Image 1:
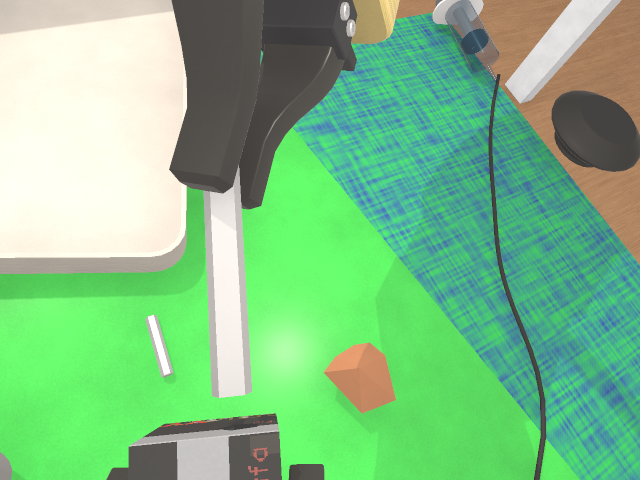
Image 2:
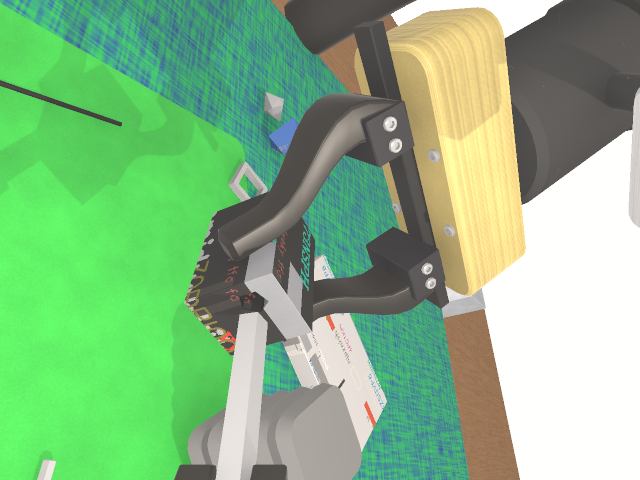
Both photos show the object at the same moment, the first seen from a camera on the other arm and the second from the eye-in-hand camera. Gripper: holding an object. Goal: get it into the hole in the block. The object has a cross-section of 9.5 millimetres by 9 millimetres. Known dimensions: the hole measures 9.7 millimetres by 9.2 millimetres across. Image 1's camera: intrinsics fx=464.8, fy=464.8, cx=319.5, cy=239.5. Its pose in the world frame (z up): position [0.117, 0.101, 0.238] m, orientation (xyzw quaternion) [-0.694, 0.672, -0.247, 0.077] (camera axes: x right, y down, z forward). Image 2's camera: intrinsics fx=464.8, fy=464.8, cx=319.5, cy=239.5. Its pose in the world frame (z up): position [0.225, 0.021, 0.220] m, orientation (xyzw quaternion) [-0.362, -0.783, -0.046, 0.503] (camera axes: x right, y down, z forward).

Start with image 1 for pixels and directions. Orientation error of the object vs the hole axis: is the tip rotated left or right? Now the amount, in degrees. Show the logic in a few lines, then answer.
Tip at (232, 394)
30 mm back along its center line: (225, 268)
If it were straight, that would be at (228, 269)
The difference has a component of 2.1 px left
At about 4.09 px/mm, that's 2.1 / 4.09 = 0.5 mm
Its back end leans asin(0.5 / 30) = 1° that way, so its tip points right
Final answer: 1 degree right
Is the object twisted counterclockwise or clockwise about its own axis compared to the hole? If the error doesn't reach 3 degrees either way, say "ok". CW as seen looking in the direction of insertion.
clockwise
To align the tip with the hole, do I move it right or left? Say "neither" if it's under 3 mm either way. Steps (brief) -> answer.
Tip at (232, 394), hole at (239, 426)
Gap along the axis ≈ 7.2 mm
Pushed straight in, it lands at (233, 427)
Its miss has a component of 6.2 px left
Scale that way ≈ 4.42 px/mm
Offset = 6.2 / 4.42 = 1.4 mm
Final answer: neither
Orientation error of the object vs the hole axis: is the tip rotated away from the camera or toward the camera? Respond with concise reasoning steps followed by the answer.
Tip at (232, 394)
30 mm back along its center line: (225, 268)
If it were straight, that would be at (228, 269)
The difference has a component of 0.7 px toward the camera
At about 0.77 px/mm, that's 0.7 / 0.77 = 0.9 mm
Its back end leans asin(0.9 / 30) = 2° that way, so its tip points away from the camera
Final answer: away
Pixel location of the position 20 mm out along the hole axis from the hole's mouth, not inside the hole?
(236, 338)
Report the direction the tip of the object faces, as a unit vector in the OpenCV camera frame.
[0.09, 0.97, -0.21]
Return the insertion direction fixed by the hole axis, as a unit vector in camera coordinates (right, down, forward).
[0.08, 0.97, -0.24]
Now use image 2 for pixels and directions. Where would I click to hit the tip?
(252, 321)
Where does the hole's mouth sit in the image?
(253, 302)
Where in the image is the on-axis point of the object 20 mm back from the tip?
(246, 374)
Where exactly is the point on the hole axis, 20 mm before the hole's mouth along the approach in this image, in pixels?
(245, 351)
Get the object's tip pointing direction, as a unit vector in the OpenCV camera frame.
[-0.03, -0.62, 0.79]
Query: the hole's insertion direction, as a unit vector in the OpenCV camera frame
[0.01, -0.62, 0.79]
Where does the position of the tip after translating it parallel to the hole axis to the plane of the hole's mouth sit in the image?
(254, 305)
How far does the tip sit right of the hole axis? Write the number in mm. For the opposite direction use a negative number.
0.6
